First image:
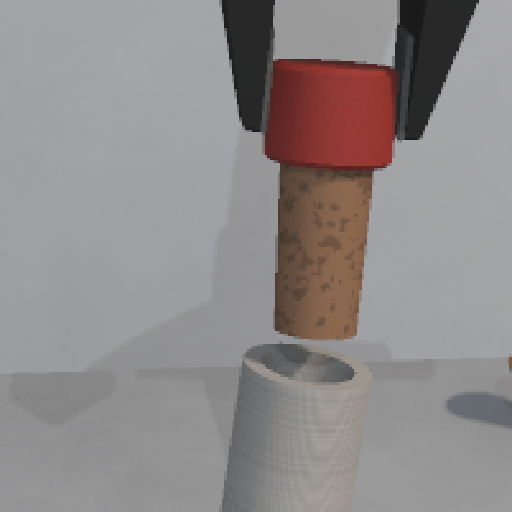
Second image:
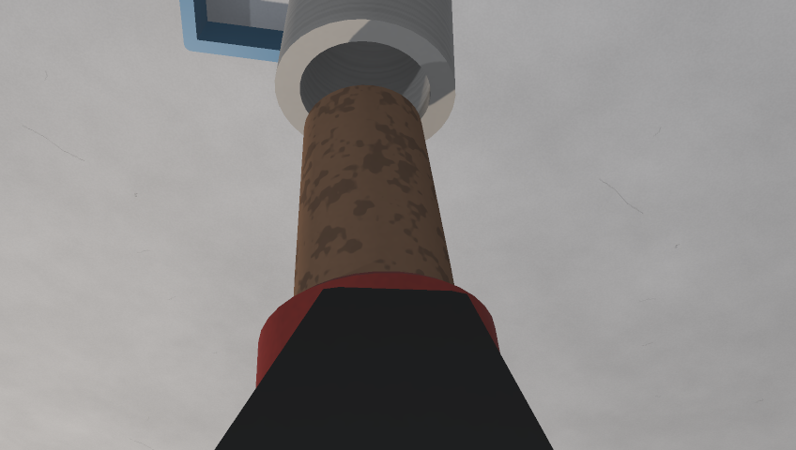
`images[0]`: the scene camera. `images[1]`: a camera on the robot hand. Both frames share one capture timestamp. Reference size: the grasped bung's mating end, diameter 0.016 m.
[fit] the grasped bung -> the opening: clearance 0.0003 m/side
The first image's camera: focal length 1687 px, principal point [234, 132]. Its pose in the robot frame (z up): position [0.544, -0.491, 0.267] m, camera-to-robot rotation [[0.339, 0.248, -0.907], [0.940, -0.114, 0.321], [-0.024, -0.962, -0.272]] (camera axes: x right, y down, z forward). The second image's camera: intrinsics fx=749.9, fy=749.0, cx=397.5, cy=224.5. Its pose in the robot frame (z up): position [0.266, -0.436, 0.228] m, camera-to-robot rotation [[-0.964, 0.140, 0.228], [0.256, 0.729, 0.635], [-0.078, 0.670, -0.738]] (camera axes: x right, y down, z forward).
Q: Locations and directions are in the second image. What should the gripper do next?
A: Swing the grasped bung's back end 5 degrees to the left and 4 degrees further from the camera, pivoting on its tip. Then slide it straight in.

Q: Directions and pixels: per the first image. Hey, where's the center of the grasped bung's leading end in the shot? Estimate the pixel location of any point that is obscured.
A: [314, 330]

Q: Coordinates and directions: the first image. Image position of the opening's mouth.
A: [307, 366]

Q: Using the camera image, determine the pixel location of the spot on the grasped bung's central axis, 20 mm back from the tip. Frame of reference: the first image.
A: [323, 217]

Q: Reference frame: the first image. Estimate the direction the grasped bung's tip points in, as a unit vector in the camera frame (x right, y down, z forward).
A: [-0.07, 0.99, 0.11]

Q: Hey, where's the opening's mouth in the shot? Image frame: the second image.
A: [365, 94]

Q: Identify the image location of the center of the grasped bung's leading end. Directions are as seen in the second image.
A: [363, 132]

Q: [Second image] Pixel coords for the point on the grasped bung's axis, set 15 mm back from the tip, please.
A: [369, 223]

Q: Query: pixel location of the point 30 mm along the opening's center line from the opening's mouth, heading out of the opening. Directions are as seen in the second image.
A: [352, 292]

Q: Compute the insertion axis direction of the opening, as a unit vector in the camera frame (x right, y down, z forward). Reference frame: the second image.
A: [0.02, -0.79, 0.62]

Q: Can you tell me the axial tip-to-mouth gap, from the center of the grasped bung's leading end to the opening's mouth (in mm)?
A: 6.6

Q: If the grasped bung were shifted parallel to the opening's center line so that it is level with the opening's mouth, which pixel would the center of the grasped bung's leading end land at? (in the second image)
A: [365, 95]

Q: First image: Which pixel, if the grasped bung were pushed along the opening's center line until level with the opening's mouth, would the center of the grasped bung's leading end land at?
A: [309, 366]
